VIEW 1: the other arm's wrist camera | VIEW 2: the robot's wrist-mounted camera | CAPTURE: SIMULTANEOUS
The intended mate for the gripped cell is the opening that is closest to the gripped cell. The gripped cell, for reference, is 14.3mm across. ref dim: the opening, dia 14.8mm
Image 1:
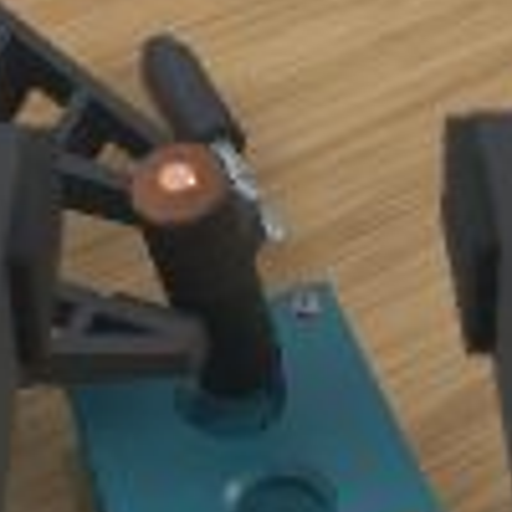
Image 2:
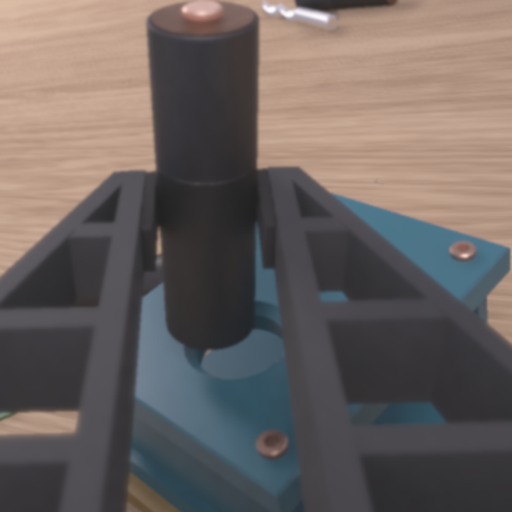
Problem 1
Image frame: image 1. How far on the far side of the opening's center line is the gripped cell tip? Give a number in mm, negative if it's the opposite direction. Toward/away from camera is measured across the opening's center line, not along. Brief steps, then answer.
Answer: Image 1: tip at (238, 361), opening at (230, 395)
Image 2: tip at (210, 321), opening at (238, 337)
Let g be the gap along the axis, d the offset away from image 1's camera, and s the offset to the right in image 1
s ≈ 1.9 mm
In image 1 it looks 5.2 mm out along the axis: 0.64 g + 0.77 d = 5.2
In image 2 it looks 3.6 mm out along the axis: 0.75 g - 0.27 d + 0.61 s = 3.6
Solving: g = 4.4 mm, d = 3.1 mm
=> 3.1
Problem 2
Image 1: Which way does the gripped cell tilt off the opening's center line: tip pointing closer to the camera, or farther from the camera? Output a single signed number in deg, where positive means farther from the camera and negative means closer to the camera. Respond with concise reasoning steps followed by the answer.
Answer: Tip at (238, 361)
50 mm back along its center line: (178, 182)
If it were straight, that would be at (208, 130)
The difference has a component of 41.9 px closer to the camera
At about 4.91 px/mm, that's 41.9 / 4.91 = 8.5 mm
Its rear end leans asin(8.5 / 50) = 10° that way, so its tip points farther from the camera
=> 10
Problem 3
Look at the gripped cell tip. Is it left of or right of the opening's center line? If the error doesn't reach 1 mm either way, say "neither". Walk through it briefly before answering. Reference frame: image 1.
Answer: Tip at (238, 361), opening at (230, 395)
Gap along the axis ≈ 4.4 mm
Pushed straight in, it lands at (240, 379)
Its miss has a component of 11.9 px right
Scale that way ≈ 6.24 px/mm
Offset = 11.9 / 6.24 = 1.9 mm
=> right
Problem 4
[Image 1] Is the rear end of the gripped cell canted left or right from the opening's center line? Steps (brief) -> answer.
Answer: Tip at (238, 361)
50 mm back along its center line: (178, 182)
If it were straight, that would be at (208, 130)
The difference has a component of 36.7 px left
At about 7.2 px/mm, that's 36.7 / 7.2 = 5.1 mm
Its rear end leans asin(5.1 / 50) = 6° that way, so its tip points right
=> left
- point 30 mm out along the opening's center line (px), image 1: (213, 267)
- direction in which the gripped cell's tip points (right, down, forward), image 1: [0.16, 0.56, 0.81]
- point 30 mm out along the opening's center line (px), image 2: (196, 182)
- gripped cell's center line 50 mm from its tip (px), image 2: (202, 16)
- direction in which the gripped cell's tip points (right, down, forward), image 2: [0.02, 0.85, 0.53]
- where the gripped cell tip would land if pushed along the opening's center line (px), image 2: (216, 341)
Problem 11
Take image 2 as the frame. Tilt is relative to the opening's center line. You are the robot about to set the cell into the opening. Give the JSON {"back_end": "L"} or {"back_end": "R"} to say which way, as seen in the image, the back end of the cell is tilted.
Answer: {"back_end": "R"}
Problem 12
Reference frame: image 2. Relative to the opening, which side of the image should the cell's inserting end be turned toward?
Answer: Right
